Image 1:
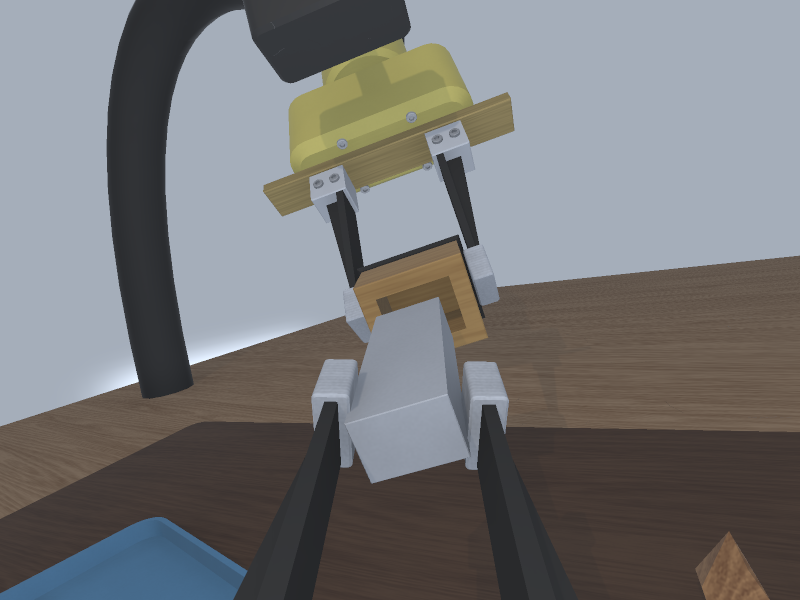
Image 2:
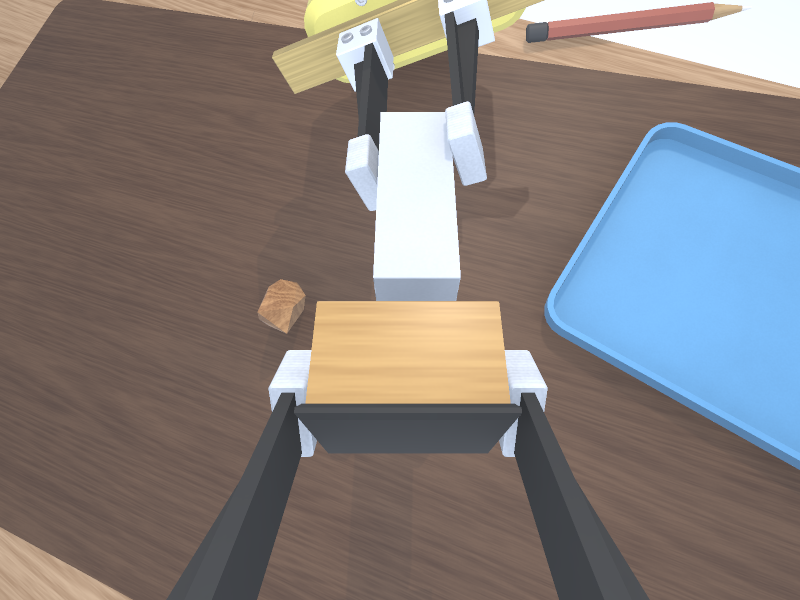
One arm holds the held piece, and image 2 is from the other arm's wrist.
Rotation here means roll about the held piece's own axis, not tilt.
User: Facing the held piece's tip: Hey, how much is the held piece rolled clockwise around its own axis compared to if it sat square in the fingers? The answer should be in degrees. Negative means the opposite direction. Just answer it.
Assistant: 20.3
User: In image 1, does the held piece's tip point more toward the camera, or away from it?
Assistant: Away
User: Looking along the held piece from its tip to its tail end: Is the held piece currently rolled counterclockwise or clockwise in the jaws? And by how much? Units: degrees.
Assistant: Clockwise, 20.3°
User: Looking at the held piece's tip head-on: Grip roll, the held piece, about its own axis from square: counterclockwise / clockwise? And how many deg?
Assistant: Clockwise, 20.3°
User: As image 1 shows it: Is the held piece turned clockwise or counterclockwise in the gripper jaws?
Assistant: Counterclockwise
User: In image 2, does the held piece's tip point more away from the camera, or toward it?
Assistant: Toward
